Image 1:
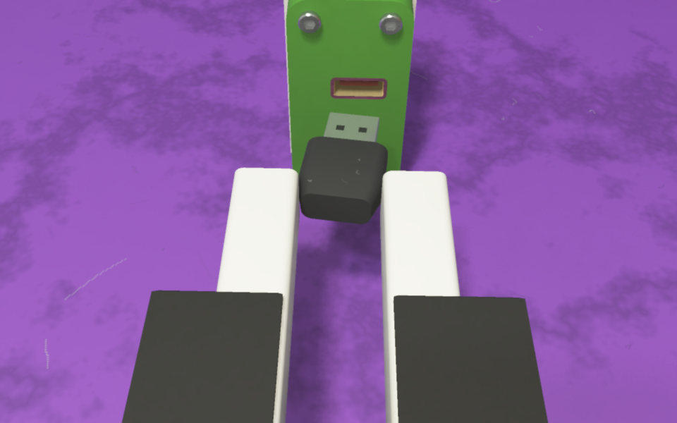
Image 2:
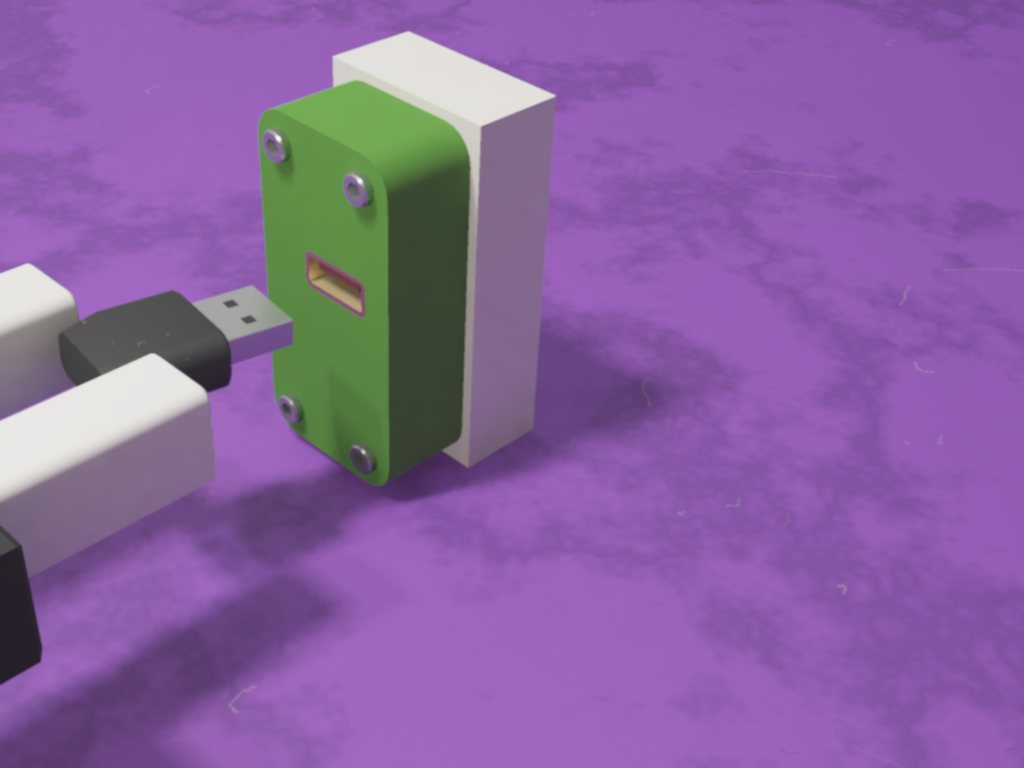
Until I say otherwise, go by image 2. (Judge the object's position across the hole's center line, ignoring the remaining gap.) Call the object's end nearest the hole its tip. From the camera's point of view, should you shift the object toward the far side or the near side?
The near side

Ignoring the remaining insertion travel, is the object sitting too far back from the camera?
Yes.

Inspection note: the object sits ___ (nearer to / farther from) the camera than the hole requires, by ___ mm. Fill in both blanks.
Farther from, 2 mm

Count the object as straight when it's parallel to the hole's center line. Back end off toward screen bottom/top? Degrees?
Toward screen top, 7°

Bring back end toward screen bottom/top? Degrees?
Toward screen bottom, 7°

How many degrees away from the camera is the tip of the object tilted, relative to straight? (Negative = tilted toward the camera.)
-4°
